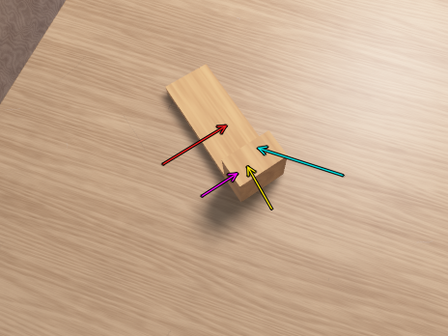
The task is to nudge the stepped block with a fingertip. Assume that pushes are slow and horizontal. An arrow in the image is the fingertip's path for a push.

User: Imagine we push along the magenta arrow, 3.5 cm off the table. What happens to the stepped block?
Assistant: It slides, and turns counterclockwise by about 10° (seen from above).
